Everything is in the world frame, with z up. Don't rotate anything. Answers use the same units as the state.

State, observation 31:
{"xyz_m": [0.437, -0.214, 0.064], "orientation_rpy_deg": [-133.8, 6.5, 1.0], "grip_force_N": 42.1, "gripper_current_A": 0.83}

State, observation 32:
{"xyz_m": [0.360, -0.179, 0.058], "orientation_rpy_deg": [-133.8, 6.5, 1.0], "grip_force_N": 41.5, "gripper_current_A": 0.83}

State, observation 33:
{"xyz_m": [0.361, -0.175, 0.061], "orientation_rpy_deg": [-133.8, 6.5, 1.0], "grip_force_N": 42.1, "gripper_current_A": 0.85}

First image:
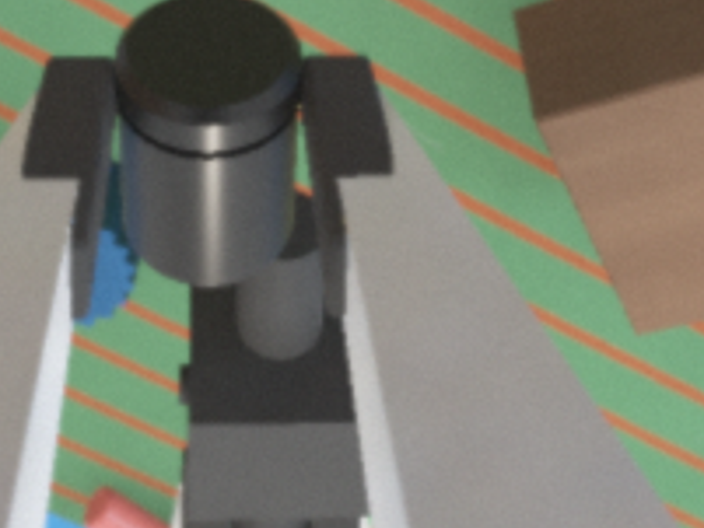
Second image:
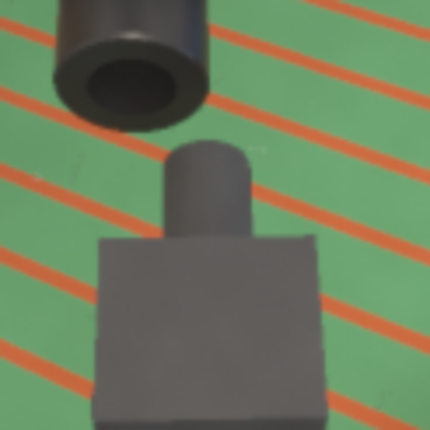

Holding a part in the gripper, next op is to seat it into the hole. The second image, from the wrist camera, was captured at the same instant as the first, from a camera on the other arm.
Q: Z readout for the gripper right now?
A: 0.061
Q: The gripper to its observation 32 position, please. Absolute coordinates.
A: [0.360, -0.179, 0.058]
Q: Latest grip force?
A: 42.1 N
